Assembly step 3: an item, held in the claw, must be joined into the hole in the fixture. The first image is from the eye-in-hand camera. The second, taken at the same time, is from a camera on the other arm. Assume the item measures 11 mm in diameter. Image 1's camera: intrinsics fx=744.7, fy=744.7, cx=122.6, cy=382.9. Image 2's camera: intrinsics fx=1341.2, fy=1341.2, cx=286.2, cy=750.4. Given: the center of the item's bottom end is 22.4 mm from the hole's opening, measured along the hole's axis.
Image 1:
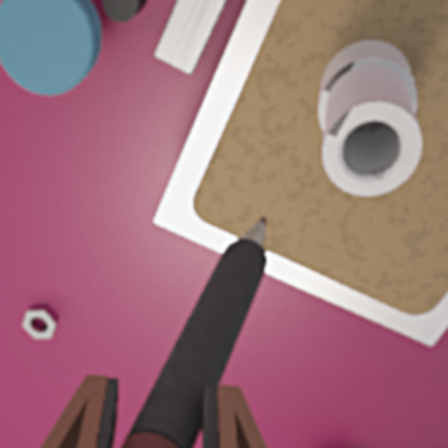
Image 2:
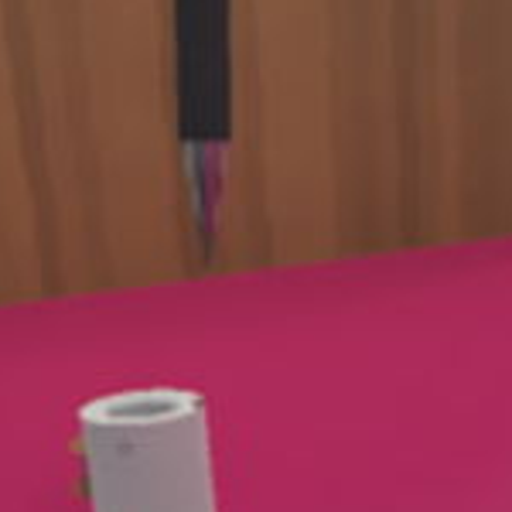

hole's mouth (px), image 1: x=371, y=150
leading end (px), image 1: x=264, y=218
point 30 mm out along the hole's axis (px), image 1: x=375, y=192
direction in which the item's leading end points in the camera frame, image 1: [0.33, -0.58, 0.75]
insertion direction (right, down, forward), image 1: [0.23, -0.57, 0.79]
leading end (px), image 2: x=208, y=265
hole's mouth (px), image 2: x=142, y=407
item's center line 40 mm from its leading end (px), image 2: x=203, y=49
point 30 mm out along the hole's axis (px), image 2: x=122, y=249
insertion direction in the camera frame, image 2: [0.07, 0.87, 0.48]
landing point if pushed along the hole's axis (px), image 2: x=218, y=374
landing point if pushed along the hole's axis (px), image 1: x=270, y=186
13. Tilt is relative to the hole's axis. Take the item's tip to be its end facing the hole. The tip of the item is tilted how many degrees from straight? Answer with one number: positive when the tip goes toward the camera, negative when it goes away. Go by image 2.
+4°
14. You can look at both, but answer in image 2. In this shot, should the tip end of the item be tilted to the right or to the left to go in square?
It should be tilted to the right.
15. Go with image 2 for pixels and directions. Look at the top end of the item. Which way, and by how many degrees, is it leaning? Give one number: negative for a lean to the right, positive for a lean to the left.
-5°
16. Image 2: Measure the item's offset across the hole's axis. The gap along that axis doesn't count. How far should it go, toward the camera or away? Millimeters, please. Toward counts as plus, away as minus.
+22.1 mm
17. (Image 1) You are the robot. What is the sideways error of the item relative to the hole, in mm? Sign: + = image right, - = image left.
-25.8 mm
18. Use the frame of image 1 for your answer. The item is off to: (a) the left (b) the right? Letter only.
a
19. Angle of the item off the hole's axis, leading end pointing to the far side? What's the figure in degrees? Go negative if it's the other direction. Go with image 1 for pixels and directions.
-1
